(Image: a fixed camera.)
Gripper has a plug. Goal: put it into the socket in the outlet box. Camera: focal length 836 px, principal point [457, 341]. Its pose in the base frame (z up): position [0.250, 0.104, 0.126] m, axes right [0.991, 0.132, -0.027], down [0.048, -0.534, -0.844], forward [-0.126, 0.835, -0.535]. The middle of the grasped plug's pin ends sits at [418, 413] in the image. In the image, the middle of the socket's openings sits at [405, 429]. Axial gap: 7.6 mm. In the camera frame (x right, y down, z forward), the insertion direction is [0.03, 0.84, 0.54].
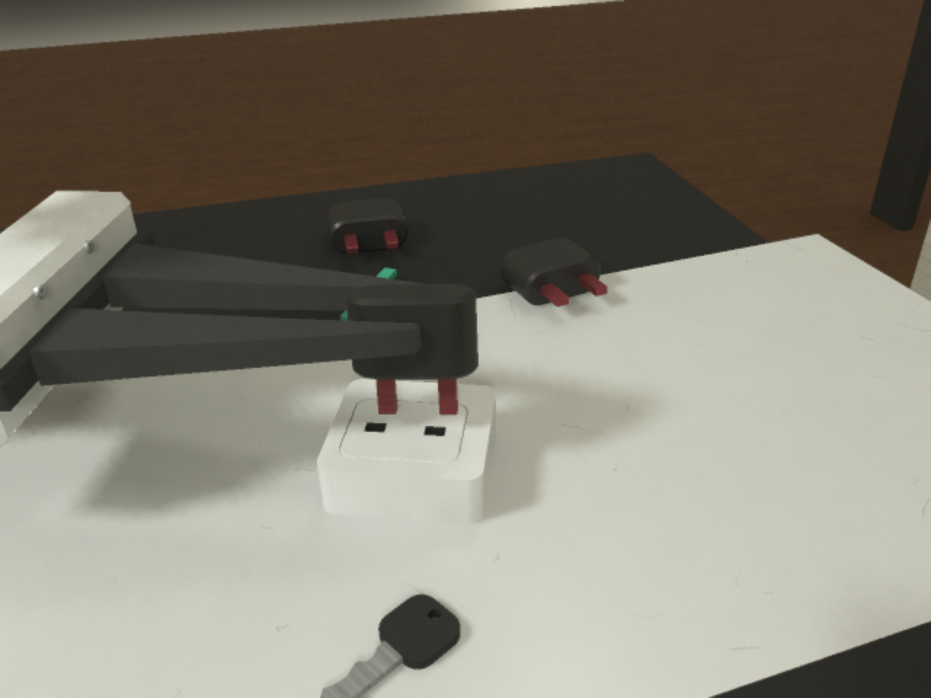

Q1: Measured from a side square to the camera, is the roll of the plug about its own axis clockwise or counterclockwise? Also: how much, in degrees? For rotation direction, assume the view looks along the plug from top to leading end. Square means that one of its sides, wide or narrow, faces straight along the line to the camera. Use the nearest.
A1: clockwise, 10.4 degrees

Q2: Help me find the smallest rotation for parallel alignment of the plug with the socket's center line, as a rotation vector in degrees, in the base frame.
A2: [12, 3, 0]

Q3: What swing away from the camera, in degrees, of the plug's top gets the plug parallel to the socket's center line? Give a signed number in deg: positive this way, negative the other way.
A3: -12.7

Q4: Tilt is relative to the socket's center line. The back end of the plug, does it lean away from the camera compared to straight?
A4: Yes

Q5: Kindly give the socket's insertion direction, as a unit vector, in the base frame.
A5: [0.00, 0.00, -1.00]

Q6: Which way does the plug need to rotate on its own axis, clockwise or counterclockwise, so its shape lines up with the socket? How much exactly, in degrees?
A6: clockwise, 1.6 degrees

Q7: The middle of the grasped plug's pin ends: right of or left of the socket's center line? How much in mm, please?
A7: right, 5.2 mm

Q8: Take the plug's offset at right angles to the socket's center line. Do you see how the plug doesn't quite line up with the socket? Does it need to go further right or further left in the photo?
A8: It needs to go further left.

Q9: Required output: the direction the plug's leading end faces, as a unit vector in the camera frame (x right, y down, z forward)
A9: [0.04, 0.94, 0.34]

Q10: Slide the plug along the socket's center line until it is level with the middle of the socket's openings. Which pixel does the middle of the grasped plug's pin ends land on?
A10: [419, 429]
